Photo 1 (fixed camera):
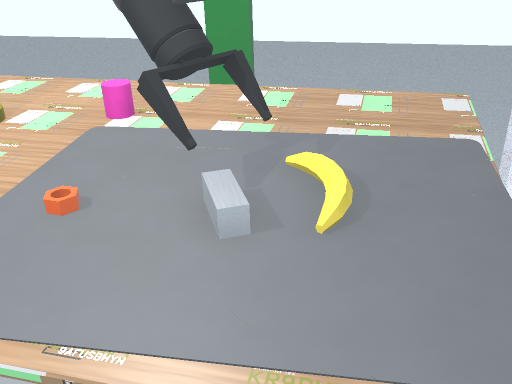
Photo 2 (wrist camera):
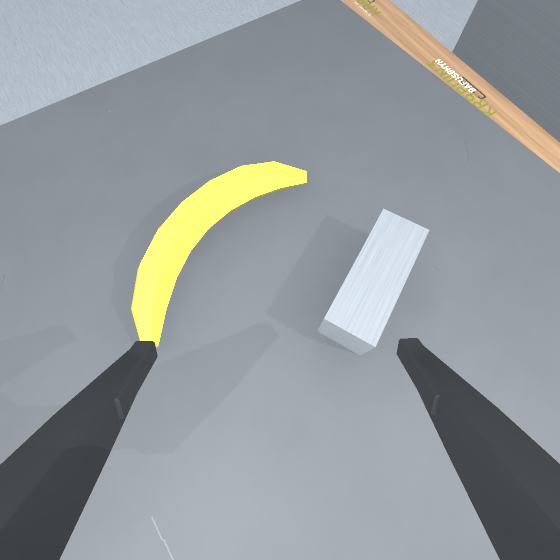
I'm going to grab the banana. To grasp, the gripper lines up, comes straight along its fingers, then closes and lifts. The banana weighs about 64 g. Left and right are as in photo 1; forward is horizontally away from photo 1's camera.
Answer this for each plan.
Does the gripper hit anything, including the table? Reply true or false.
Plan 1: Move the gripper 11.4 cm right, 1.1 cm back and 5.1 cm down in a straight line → false
